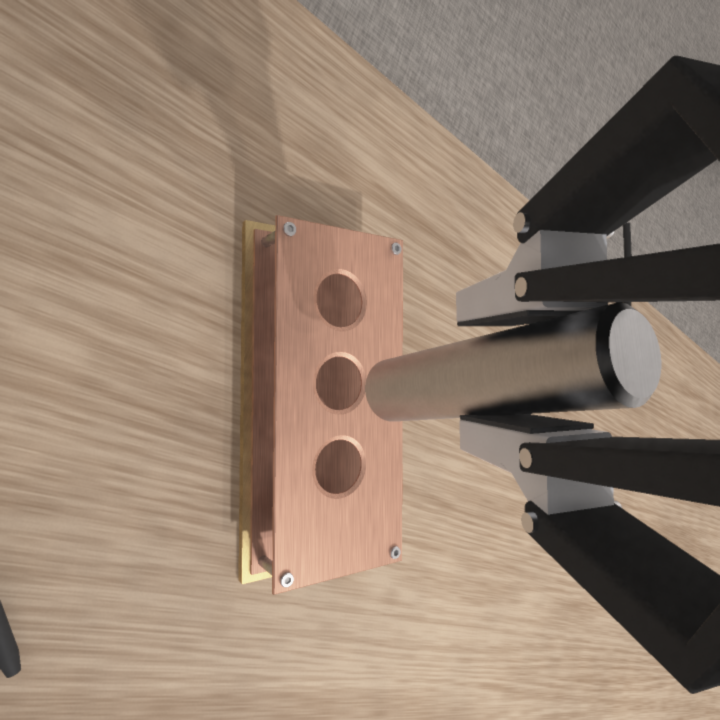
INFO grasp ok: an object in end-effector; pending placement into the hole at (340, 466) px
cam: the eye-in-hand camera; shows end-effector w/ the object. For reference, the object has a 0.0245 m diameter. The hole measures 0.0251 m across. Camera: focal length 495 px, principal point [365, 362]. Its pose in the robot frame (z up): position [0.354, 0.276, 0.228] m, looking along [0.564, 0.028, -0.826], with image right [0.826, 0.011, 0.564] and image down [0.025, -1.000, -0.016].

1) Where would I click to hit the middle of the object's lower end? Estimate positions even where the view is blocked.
[388, 390]
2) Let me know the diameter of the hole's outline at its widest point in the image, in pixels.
55 px
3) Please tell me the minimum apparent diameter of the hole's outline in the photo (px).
45 px
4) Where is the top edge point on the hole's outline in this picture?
[345, 439]
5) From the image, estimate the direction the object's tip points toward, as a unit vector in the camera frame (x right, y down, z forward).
[-0.53, 0.13, 0.84]
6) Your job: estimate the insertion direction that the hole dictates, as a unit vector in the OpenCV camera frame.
[-0.56, 0.02, 0.83]
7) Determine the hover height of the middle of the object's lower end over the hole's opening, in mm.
40 mm
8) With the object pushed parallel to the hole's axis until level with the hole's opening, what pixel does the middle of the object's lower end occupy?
[336, 387]
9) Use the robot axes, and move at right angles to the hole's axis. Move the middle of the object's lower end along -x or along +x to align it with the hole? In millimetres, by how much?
+x, 3 mm
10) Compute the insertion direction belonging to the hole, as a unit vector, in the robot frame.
[0.00, 0.00, -1.00]
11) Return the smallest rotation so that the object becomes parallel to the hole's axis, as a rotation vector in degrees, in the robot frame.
[7, 2, 0]
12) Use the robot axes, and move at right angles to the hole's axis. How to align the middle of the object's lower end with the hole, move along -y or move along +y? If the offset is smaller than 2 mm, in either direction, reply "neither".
-y
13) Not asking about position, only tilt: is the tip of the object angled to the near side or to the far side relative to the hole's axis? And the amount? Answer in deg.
Far side, 3.8°
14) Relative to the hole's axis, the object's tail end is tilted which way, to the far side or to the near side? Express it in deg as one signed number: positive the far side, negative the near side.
-3.8
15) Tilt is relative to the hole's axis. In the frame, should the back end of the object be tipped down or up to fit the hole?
down
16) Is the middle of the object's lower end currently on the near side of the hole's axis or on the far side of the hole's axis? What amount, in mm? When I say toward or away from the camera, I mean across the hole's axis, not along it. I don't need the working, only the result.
Near side, 10 mm
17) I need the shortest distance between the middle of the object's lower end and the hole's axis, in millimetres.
37 mm
